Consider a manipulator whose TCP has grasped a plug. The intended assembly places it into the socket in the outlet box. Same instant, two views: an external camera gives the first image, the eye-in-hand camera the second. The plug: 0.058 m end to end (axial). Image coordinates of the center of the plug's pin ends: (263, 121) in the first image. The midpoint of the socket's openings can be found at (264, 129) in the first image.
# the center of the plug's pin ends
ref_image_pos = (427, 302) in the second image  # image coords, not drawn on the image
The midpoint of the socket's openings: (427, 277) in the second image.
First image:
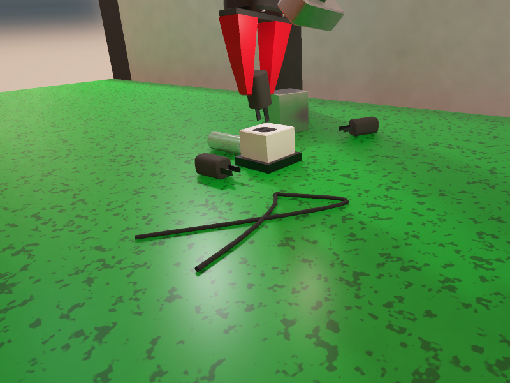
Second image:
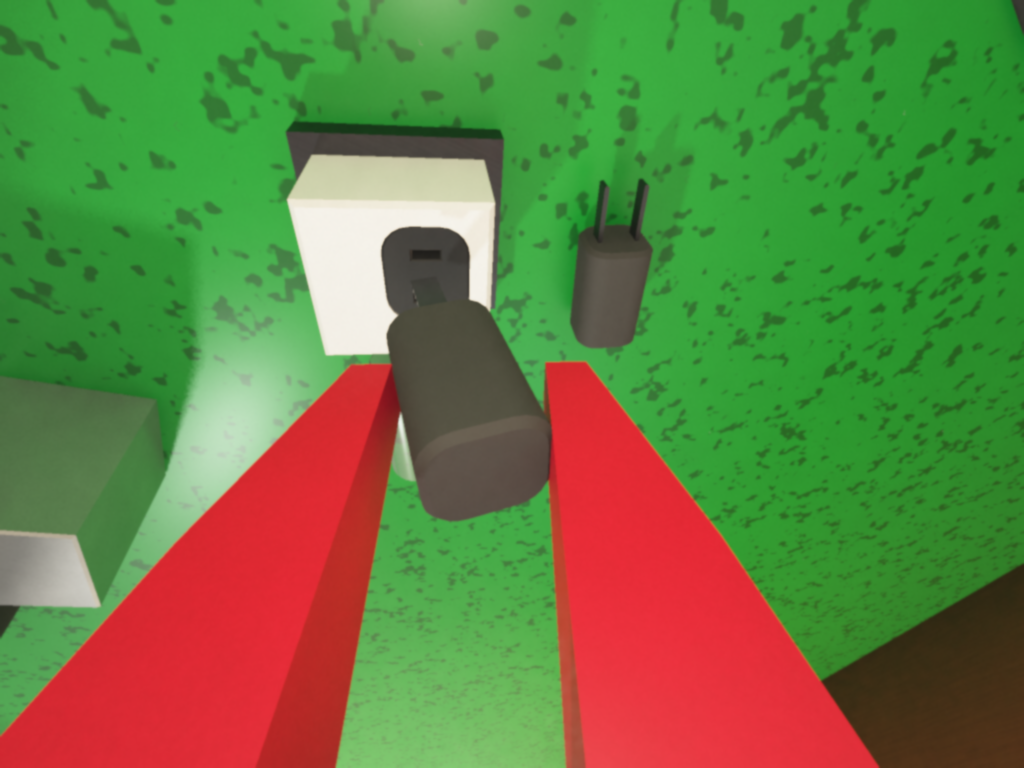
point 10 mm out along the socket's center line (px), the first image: (264, 121)
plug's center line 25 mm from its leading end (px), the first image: (259, 100)
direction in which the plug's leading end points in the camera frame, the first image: [0.16, 0.85, 0.50]
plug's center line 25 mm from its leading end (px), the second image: (448, 361)
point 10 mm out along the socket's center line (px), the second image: (427, 297)
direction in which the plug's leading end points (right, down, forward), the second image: [-0.31, -0.62, 0.72]
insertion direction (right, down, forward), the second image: [-0.13, -0.67, 0.73]
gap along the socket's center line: 0.0102 m
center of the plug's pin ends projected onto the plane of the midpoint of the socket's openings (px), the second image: (427, 282)
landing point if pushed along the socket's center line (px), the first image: (263, 129)

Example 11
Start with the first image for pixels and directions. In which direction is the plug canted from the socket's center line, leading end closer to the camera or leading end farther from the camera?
farther

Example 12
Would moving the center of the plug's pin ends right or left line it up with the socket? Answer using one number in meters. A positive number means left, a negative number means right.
-0.0009

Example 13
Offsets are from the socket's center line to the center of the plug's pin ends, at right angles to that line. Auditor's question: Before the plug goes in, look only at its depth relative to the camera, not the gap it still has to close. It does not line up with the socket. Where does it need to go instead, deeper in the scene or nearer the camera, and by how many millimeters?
Nearer the camera, 1.0 mm

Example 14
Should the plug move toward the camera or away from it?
toward

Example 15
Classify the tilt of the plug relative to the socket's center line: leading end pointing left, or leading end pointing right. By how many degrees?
6° right

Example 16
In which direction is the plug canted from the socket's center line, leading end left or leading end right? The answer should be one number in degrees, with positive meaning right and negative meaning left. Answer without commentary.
6

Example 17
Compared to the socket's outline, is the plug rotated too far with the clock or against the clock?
against

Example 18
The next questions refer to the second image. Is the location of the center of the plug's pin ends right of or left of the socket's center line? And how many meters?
0.0000 m

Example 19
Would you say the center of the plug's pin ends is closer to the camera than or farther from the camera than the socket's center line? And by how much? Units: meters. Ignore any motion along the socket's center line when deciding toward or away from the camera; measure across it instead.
0.0014 m farther
